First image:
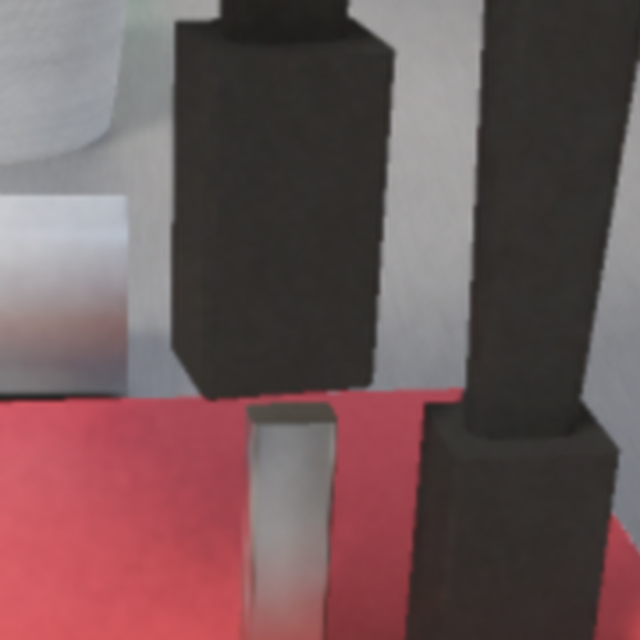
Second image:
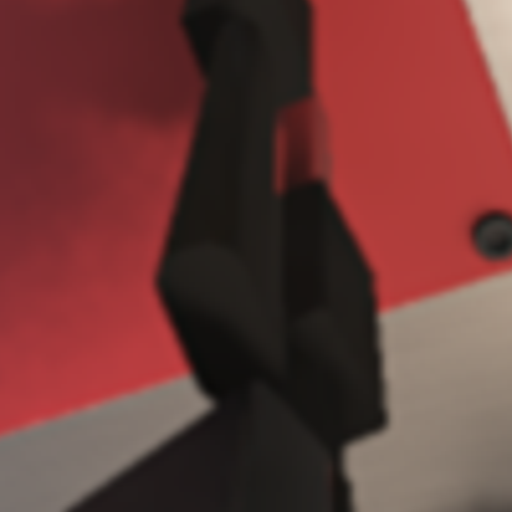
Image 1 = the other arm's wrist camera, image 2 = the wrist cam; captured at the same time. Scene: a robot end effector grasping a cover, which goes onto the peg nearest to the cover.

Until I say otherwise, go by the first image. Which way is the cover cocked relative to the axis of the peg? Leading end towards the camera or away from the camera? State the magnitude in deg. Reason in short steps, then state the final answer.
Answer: If it were straight, the cover would be seen about 67° from end-on
It's seen about 67° from end-on
Its tail end leans 67 - 67 = 0°
So: 0°
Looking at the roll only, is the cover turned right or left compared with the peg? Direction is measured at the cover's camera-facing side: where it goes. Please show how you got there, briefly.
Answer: Across its leading end, its midline runs from (184, 375) to (353, 362)
Matched to the peg, that would run from (182, 371) to (356, 365)
So it's rolled about 7° right
So: right
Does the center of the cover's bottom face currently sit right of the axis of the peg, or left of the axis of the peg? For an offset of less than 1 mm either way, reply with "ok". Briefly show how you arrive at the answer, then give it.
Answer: Leading end at (270, 368), peg at (291, 413)
Gap along the axis ≈ 3.0 mm
Pushed straight on, it lands at (268, 408)
Its miss has a component of 23.6 px left
Scale that way ≈ 14.75 px/mm
Offset = 23.6 / 14.75 = 1.6 mm
So: left
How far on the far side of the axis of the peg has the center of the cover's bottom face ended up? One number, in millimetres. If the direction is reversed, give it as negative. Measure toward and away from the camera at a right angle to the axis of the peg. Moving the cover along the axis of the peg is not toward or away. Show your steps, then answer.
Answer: The first image: leading end at (270, 368), peg at (291, 413)
The second image: leading end at (304, 246), peg at (307, 214)
Let g be the gap along the axis, d the offset away from the first image's camera, and s the offset to the right in the first image
s ≈ -1.6 mm
In the first image it looks 2.9 mm out along the axis: 0.91 g + 0.41 d = 2.9
In the second image it looks -0.3 mm across the axis (right is positive): -0.99 d - 0.16 s = -0.3
Solving: g = 2.9 mm, d = 0.6 mm
So: 0.6
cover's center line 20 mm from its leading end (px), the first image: (281, 71)
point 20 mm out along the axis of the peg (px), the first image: (305, 121)
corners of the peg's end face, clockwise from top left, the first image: (244, 403), (329, 400), (340, 422), (253, 426)
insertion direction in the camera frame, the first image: [-0.04, 0.88, 0.48]
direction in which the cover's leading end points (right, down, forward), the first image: [-0.04, 0.88, 0.48]
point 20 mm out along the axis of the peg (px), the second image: (307, 335)
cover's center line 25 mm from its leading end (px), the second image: (303, 414)
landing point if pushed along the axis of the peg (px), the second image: (304, 230)
